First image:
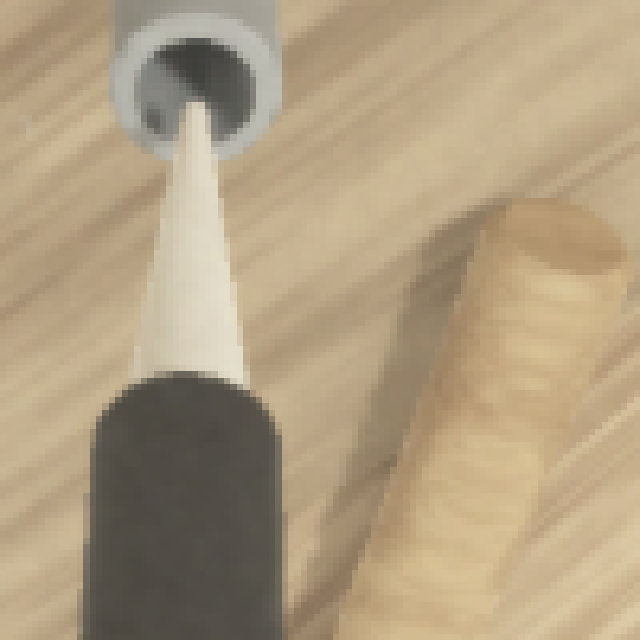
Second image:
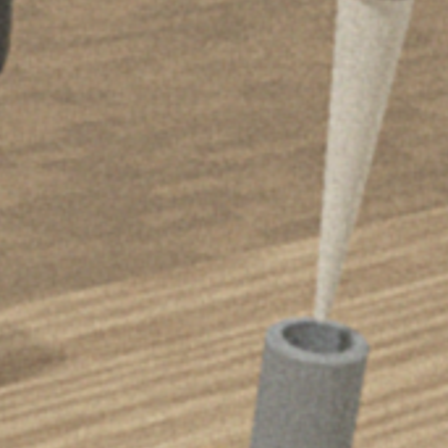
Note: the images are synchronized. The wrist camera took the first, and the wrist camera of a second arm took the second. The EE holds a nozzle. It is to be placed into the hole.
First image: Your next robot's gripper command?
It's lined up and straight, so slide it straight in.
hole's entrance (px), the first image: [195, 93]
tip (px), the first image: [194, 113]
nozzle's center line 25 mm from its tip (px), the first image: [189, 334]
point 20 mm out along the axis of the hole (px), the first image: [194, 272]
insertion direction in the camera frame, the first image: [0.02, -0.70, 0.71]
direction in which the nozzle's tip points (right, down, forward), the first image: [0.03, -0.68, 0.73]
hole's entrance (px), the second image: [318, 337]
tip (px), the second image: [321, 317]
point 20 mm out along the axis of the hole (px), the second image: [347, 155]
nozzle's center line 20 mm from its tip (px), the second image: [352, 136]
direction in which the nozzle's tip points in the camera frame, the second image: [-0.12, 0.81, 0.58]
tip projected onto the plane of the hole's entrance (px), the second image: [318, 337]
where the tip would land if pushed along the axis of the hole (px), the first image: [194, 94]
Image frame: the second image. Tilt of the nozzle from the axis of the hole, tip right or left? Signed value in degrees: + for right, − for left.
-1
